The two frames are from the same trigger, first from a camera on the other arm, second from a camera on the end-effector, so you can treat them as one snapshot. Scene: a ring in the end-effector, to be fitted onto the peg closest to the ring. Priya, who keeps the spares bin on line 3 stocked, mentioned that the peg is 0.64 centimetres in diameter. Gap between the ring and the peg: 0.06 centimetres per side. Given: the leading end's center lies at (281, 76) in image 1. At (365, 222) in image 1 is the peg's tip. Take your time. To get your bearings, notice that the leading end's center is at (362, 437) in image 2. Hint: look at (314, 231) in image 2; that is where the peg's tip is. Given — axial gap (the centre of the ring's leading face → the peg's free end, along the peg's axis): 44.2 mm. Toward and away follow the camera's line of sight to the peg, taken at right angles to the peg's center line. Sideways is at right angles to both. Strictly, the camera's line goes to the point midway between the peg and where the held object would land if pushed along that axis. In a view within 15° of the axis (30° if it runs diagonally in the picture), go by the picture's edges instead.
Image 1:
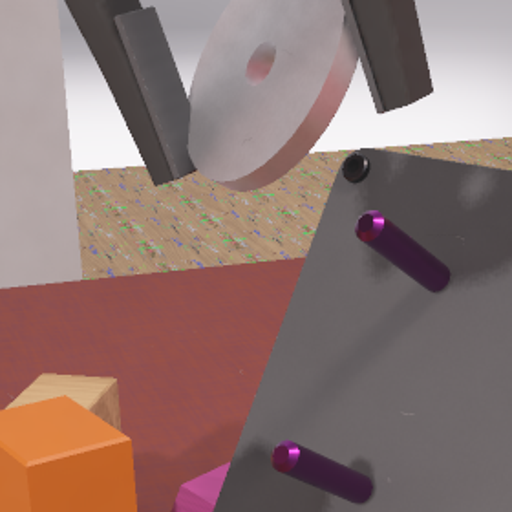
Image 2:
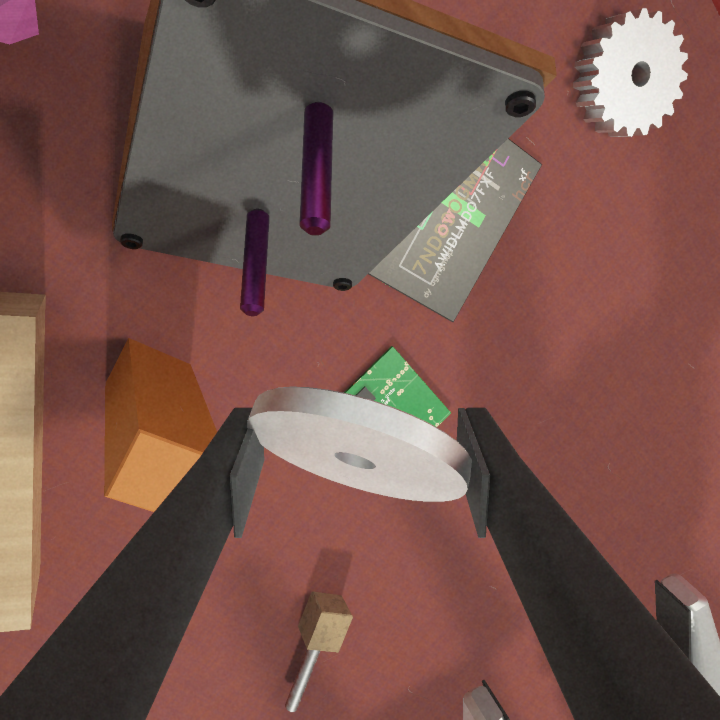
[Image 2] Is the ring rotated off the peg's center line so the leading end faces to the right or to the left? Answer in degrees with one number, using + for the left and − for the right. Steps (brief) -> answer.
Leading end at (362, 437)
10 mm back along its center line: (345, 491)
If it were straight, that would be at (361, 494)
The difference has a component of 16.3 px to the left
At about 5.82 px/mm, that's 16.3 / 5.82 = 2.8 mm
Its tail end leans asin(2.8 / 10) = 16° that way, so its leading end points to the right
Answer: -16
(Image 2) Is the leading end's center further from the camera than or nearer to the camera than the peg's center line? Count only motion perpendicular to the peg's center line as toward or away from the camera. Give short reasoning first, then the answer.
Image 2: leading end at (362, 437), peg at (314, 231)
Image 1: leading end at (281, 76), peg at (365, 222)
Let g be the gap along the axis, d the offset away from image 2's camera, and s the offset to the right in image 2
s ≈ 9.8 mm
In image 2 it looks 35.5 mm out along the axis: 0.86 g + 0.5 d - 0.02 s = 35.5
In image 1 it looks 24.9 mm out along the axis: 0.63 g - 0.53 d - 0.57 s = 24.9
Solving: g = 44.3 mm, d = -4.8 mm
Answer: Nearer
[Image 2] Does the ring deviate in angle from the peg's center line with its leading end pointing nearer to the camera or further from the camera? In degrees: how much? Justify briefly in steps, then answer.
If it were straight, the ring would be seen about 77° from end-on
It's seen about 73° from end-on
Its tail end leans 77 - 73 = 4° nearer to the camera, so its leading end points further from the camera
Answer: Further, 4°
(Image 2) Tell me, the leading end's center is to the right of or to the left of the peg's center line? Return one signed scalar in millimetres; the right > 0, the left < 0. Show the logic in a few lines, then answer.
Leading end at (362, 437), peg at (314, 231)
Gap along the axis ≈ 44.2 mm
Pushed straight on, it lands at (363, 219)
Its miss has a component of 48.4 px to the right
Scale that way ≈ 4.94 px/mm
Offset = 48.4 / 4.94 = 9.8 mm
Answer: 9.8
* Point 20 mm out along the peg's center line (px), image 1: (309, 179)
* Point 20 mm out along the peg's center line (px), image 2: (311, 320)
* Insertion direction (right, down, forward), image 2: [0.01, -0.94, 0.33]
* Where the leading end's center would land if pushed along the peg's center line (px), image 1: (411, 187)
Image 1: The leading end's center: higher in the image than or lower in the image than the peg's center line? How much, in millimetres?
Higher, 10.4 mm
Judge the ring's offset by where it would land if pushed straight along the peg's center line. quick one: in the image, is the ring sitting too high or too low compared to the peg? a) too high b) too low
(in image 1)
a
